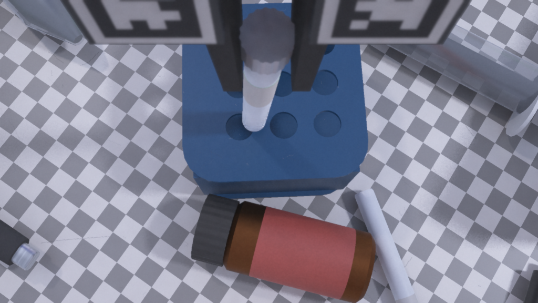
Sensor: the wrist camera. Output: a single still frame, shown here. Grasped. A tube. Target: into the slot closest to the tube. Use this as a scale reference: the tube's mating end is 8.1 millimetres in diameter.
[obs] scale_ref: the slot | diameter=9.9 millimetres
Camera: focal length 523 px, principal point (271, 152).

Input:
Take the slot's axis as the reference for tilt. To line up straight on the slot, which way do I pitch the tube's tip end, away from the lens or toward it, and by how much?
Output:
Toward the lens, 7°

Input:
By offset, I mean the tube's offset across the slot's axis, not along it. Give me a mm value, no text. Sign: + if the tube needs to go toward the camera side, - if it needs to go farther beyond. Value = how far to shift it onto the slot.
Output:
0.9

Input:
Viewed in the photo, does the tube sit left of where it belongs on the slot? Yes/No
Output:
No

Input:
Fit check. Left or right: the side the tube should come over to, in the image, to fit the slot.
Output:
Left
